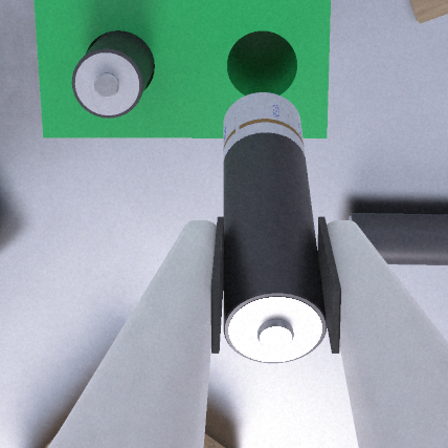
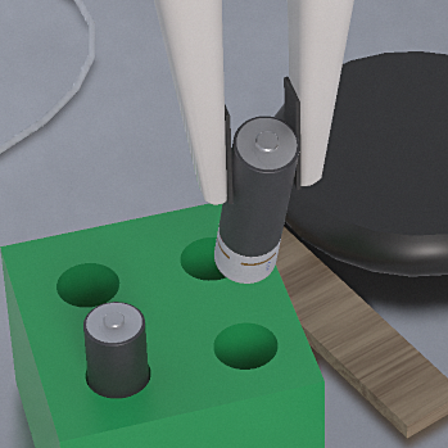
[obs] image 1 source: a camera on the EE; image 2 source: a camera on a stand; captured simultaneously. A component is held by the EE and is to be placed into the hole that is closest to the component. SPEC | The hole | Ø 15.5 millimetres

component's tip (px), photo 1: (261, 124)
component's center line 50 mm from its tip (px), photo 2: (266, 143)
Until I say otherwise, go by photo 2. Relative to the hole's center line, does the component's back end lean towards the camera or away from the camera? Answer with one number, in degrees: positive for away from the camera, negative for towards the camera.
-17
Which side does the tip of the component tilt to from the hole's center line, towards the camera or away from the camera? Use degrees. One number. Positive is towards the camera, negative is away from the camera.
-17
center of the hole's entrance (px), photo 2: (245, 346)
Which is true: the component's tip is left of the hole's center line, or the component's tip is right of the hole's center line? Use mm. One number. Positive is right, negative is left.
0.4
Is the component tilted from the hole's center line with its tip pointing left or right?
left
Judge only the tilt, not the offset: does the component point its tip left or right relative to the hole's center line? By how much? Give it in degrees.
left, 6 degrees
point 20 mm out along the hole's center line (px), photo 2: (244, 286)
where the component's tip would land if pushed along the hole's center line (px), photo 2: (247, 357)
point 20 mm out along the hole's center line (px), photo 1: (263, 87)
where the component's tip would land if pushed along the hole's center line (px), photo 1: (259, 81)
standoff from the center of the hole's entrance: 33.2 mm
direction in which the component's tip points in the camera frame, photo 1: [-0.02, -0.57, 0.82]
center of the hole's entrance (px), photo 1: (262, 65)
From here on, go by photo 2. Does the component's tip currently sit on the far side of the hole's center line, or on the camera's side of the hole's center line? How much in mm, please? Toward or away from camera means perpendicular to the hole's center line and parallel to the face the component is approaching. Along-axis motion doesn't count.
camera's side, 3.6 mm
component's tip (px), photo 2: (245, 256)
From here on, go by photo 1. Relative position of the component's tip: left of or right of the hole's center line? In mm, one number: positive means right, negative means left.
-0.5
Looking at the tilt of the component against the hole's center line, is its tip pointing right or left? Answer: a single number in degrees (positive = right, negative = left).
-1
